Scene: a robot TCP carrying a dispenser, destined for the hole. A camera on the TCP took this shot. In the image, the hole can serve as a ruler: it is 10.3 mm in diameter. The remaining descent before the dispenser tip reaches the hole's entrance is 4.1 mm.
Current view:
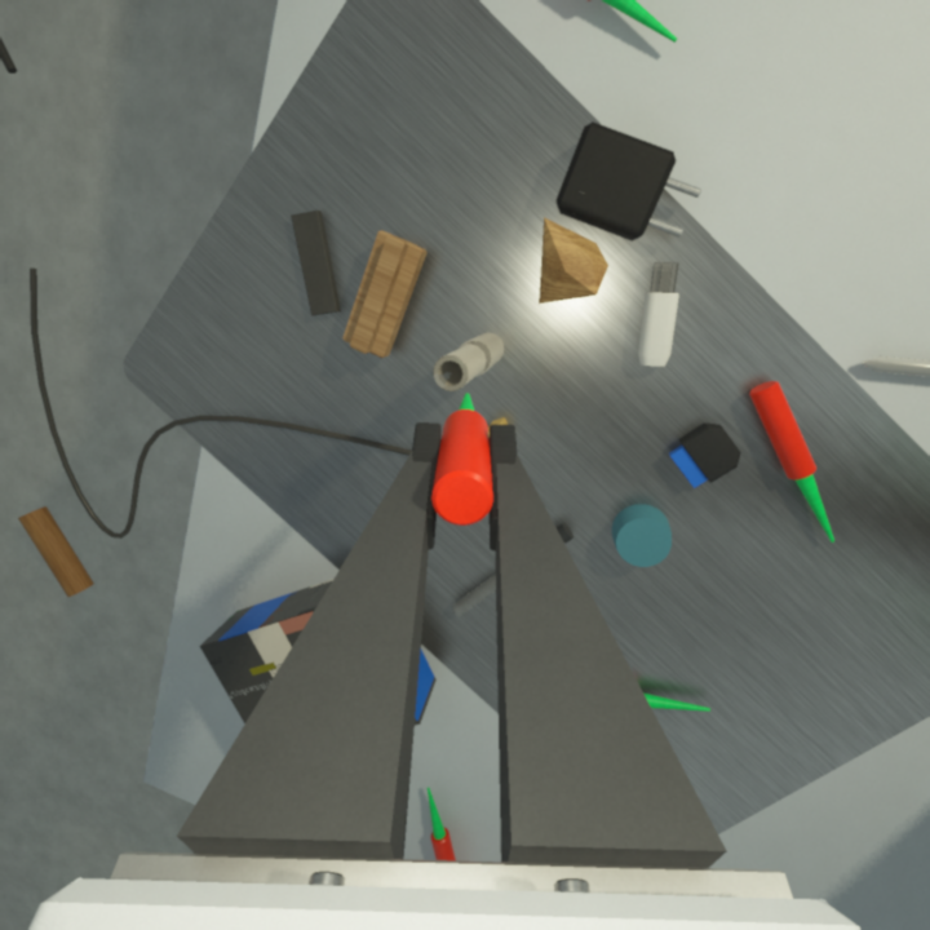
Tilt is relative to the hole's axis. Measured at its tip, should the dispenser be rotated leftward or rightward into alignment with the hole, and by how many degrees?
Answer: Rightward, 10°

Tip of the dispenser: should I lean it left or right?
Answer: Right.

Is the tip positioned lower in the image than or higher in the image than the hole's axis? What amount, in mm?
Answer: Lower, 8.0 mm

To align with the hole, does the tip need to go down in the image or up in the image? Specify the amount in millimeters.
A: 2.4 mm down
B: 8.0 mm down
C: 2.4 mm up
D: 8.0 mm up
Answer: D

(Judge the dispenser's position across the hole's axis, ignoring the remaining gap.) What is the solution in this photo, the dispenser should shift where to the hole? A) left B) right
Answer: A

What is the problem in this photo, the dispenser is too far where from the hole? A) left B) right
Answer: B

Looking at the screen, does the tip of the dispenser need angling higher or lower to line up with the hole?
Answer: Lower

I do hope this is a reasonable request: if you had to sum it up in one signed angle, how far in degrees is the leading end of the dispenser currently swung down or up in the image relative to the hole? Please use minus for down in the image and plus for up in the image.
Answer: +5°
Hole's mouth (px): [450, 373]
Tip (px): [467, 395]
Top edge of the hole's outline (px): [450, 360]
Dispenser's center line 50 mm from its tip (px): [465, 435]
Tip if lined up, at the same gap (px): [448, 374]
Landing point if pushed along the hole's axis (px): [469, 393]
